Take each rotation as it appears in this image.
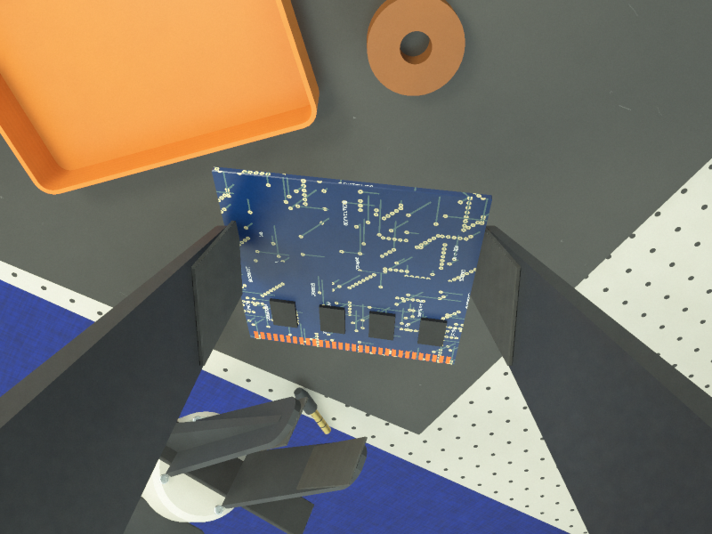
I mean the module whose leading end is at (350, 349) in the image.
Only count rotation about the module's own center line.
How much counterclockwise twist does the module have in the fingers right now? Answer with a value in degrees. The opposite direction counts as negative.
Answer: -9
